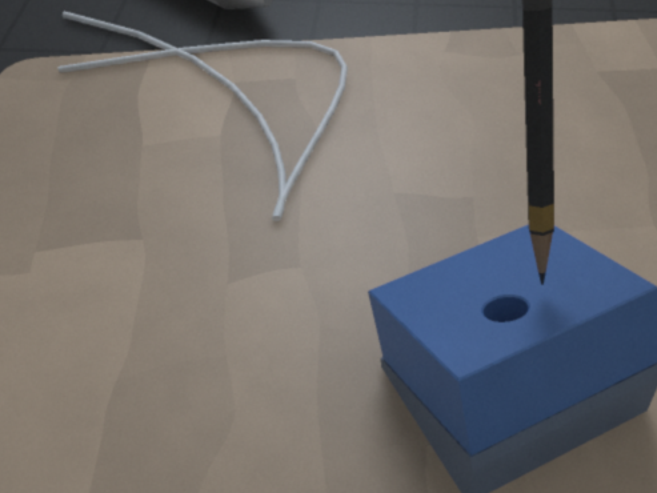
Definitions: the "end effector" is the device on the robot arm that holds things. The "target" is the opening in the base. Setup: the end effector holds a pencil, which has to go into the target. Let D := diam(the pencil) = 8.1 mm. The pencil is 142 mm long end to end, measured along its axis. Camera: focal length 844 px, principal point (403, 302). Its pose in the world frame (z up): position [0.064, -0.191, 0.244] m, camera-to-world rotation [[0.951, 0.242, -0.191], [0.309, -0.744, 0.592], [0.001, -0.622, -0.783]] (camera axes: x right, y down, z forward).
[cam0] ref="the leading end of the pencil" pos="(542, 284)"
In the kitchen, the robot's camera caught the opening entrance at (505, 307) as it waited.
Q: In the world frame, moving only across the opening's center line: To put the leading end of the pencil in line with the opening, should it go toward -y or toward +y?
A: -y
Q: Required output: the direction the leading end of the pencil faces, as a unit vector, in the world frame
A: [0.20, -0.28, -0.94]
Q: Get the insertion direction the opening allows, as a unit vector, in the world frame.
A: [0.26, -0.24, -0.93]
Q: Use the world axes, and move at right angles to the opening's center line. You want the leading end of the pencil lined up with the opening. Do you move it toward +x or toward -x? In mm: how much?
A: -x, 10 mm
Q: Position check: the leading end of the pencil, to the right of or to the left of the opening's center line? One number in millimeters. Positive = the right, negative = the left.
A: 12
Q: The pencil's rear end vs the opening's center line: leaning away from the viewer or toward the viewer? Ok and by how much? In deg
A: away, 0.9°
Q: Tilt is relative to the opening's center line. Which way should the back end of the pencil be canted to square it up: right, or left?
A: It should be canted left.
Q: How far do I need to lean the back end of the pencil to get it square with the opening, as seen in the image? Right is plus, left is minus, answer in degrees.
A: -3.8°
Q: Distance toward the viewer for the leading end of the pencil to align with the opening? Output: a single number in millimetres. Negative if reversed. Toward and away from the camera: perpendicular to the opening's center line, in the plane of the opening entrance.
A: 4
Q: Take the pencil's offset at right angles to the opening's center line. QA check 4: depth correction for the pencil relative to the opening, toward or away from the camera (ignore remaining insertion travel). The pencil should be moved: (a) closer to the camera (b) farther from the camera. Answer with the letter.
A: a
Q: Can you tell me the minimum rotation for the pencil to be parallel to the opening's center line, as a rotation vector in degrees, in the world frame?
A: [2, -3, 1]
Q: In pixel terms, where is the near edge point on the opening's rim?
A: (506, 320)
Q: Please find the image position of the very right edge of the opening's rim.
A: (528, 305)
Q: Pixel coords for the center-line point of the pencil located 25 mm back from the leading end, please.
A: (540, 208)
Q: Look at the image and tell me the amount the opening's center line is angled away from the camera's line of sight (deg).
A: 56.0°
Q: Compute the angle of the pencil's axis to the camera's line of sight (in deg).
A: 58.4°
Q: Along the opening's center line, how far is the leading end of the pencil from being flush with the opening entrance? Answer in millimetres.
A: 4 mm
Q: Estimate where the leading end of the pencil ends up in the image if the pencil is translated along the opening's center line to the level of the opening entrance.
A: (543, 295)
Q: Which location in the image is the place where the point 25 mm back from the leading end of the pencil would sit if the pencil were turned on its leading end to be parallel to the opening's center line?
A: (535, 210)
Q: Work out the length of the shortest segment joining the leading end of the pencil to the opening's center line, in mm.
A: 12 mm
